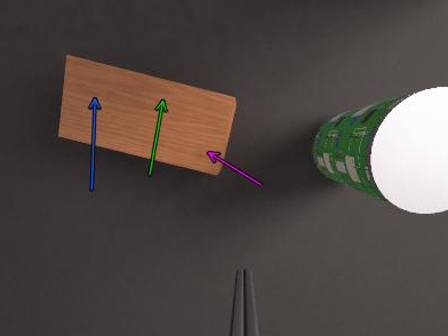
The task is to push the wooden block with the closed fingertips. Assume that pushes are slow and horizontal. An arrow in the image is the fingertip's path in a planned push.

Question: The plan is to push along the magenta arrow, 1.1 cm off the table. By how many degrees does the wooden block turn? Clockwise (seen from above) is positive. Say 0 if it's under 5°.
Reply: 0
